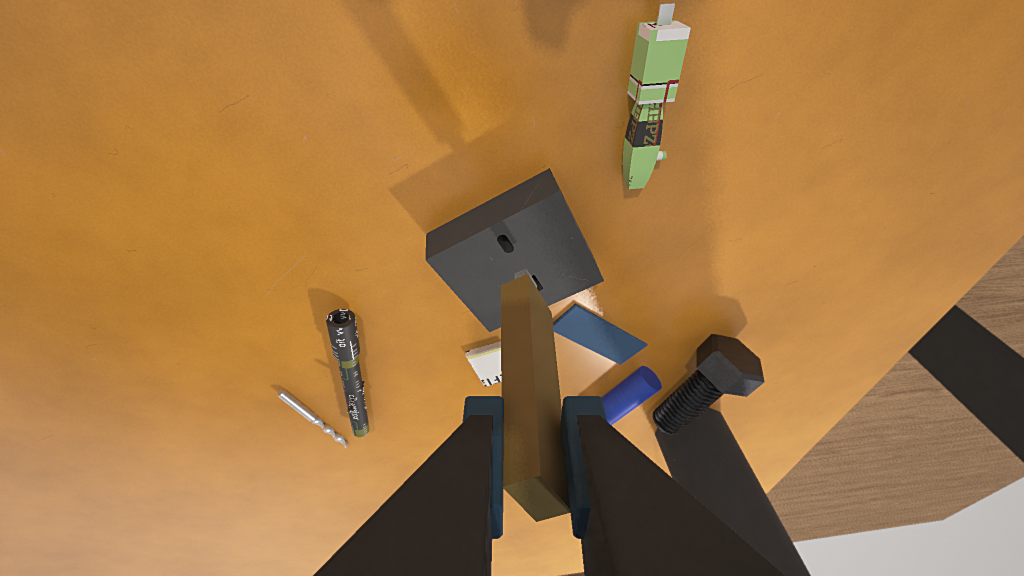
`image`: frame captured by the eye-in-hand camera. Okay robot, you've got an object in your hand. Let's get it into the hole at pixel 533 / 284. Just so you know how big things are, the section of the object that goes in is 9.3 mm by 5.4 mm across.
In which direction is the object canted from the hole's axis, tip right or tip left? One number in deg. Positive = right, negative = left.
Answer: 5
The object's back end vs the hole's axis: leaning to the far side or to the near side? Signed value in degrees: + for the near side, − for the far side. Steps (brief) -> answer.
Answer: If it were straight, the object would be seen about 42° from end-on
It's seen about 33° from end-on
Its back end leans 42 - 33 = 9° to the near side, so its tip points to the far side
Final answer: 9
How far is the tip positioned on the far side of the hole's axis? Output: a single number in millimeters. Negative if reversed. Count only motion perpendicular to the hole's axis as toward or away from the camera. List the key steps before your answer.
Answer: Tip at x=525, y=279, hole at x=533, y=284
Gap along the axis ≈ 10.0 mm
Pushed straight in, it lands at x=521, y=263
Its miss has a component of 23.5 px to the near side
Scale that way ≈ 1.83 px/mm
Offset = 23.5 / 1.83 = 12.8 mm
Final answer: -12.8
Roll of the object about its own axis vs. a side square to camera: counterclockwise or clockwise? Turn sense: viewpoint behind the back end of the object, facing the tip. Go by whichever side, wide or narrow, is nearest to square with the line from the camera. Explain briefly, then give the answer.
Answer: Across its tip, its midline runs from x=519, y=282 to x=531, y=276
Square to the camera, that would run from x=518, y=280 to x=532, y=279
So it's rolled about 25° counterclockwise
Final answer: counterclockwise
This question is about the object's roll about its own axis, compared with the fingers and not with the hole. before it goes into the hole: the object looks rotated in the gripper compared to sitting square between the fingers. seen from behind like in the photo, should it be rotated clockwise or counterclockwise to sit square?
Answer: clockwise
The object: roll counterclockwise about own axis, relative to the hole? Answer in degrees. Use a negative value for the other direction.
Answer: 1
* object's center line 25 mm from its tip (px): x=527, y=320
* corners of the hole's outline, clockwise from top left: x=522, y=280, x=534, y=274, x=543, y=288, x=531, y=294
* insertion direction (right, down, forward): [-0.12, -0.67, 0.73]
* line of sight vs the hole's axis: 43°
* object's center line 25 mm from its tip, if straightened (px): x=536, y=328
